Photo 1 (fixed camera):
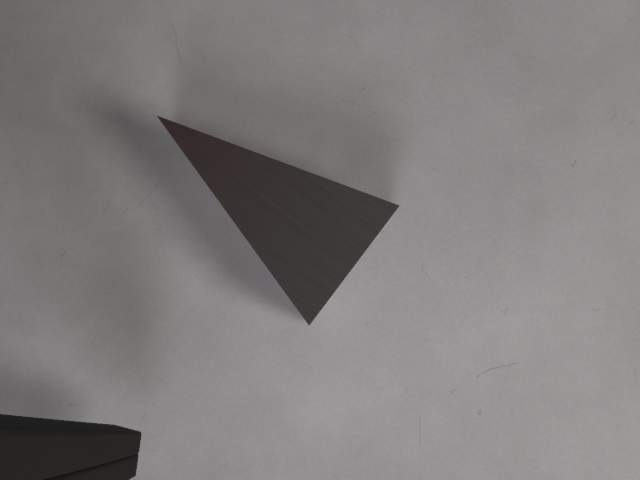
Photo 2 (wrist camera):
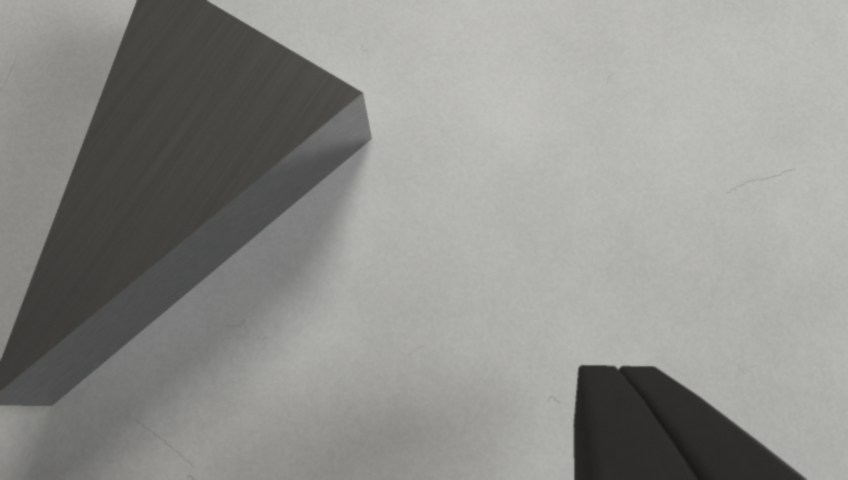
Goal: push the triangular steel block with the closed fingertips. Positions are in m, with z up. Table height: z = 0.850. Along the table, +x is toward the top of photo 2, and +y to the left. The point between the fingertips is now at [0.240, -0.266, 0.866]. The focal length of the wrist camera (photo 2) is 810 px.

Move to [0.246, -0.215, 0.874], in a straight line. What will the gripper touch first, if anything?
Nothing

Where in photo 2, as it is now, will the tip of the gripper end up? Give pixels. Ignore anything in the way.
[270, 349]

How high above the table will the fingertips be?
0.024 m
